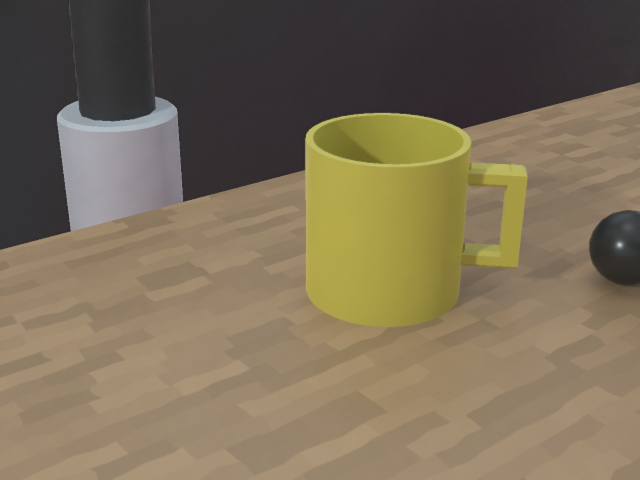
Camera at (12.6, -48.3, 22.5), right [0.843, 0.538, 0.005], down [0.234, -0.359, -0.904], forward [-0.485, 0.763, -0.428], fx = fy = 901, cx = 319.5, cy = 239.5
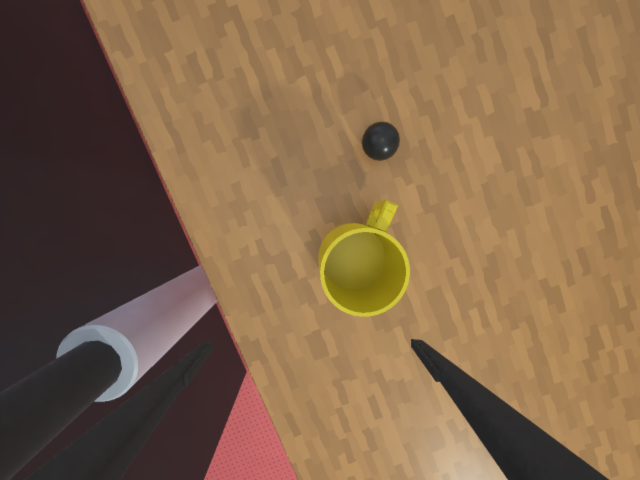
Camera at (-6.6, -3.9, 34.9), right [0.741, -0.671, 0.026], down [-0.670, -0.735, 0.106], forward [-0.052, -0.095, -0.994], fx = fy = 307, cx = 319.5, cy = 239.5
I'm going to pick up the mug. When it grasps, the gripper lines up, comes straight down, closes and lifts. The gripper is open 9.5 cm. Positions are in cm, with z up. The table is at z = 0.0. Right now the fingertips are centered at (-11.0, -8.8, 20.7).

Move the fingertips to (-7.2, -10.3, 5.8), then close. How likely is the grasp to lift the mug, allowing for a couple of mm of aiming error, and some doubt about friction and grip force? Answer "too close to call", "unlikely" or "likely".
too close to call

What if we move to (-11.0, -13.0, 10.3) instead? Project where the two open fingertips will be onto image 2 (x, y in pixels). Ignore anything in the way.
(289, 324) and (403, 323)

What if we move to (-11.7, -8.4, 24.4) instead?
(158, 394) and (420, 389)
